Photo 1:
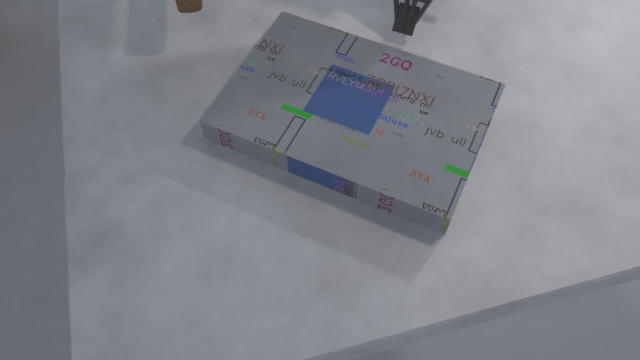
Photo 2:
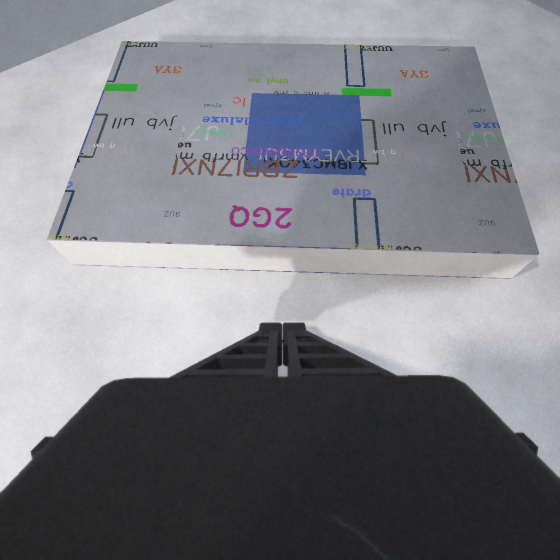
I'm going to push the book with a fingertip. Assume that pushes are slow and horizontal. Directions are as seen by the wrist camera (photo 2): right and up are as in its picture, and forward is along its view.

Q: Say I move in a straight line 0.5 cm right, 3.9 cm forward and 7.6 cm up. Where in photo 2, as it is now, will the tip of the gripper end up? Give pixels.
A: [291, 178]

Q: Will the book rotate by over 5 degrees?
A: No.

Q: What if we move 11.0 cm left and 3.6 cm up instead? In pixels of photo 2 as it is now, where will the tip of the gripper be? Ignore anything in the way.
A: [27, 247]

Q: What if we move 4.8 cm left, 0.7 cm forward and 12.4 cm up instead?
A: [175, 52]

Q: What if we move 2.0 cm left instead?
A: [236, 331]
